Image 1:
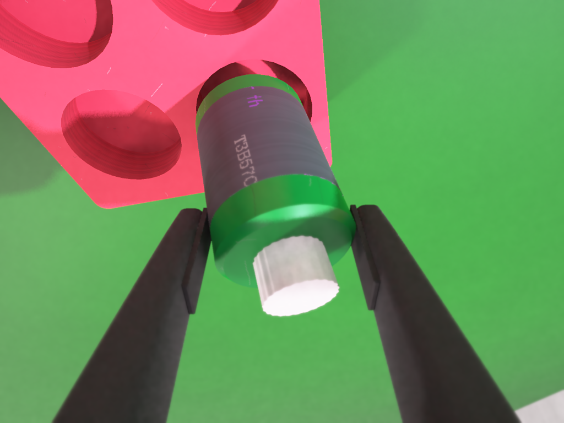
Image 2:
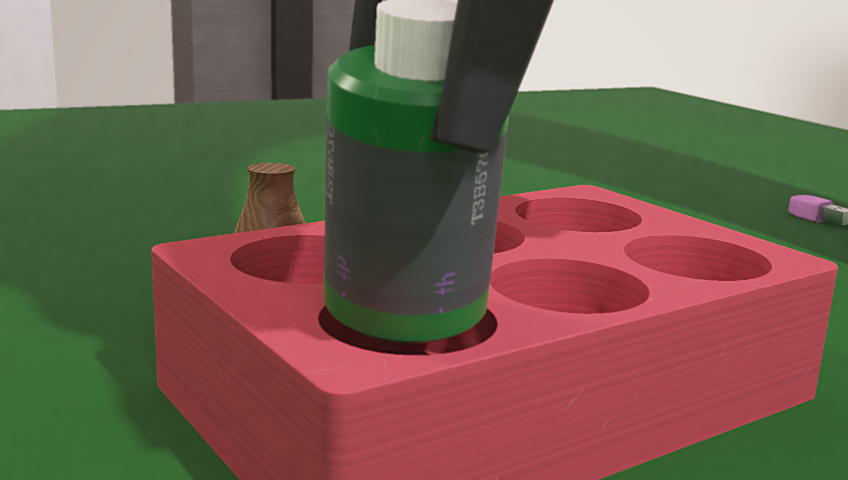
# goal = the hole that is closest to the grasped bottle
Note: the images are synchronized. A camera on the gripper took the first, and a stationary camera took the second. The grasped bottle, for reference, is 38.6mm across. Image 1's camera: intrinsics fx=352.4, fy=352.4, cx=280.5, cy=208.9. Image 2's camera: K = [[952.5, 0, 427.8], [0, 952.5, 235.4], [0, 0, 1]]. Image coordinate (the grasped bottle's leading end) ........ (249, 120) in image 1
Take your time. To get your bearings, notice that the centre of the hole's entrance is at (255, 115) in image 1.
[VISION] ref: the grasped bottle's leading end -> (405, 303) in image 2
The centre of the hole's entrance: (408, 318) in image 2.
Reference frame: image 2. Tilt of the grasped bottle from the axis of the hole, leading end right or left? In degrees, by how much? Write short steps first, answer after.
Leading end at (405, 303)
50 mm back along its center line: (418, 100)
If it were straight, that would be at (413, 91)
The difference has a component of 5.6 px right
At about 4.62 px/mm, that's 5.6 / 4.62 = 1.2 mm
Its rear end leans asin(1.2 / 50) = 1° that way, so its leading end points left
Answer: left, 1°
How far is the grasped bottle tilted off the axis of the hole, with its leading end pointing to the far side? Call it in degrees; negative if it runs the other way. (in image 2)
10
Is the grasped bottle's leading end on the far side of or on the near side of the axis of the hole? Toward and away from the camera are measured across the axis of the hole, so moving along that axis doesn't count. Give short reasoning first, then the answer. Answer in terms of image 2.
Image 2: leading end at (405, 303), hole at (408, 318)
Image 1: leading end at (249, 120), hole at (255, 115)
Let g be the gap along the axis, d the offset away from image 2's camera, and s the offset to the right in image 2
s ≈ -0.8 mm
In image 2 it looks 3.5 mm out along the axis: 0.93 g + 0.38 d = 3.5
In image 1 it looks -2.0 mm across the axis (right is positive): -0.92 d + 0.39 s = -2.0
Solving: g = 3.0 mm, d = 1.8 mm
Answer: far side
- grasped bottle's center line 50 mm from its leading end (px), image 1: (282, 233)
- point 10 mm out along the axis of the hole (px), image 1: (255, 132)
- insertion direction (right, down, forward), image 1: [-0.07, -0.76, 0.64]
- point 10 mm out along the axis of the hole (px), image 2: (409, 278)
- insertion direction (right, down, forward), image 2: [-0.04, 0.96, 0.29]
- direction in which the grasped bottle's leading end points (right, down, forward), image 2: [-0.07, 0.89, 0.45]
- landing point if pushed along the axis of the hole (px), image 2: (404, 315)
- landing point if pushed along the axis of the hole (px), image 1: (249, 115)
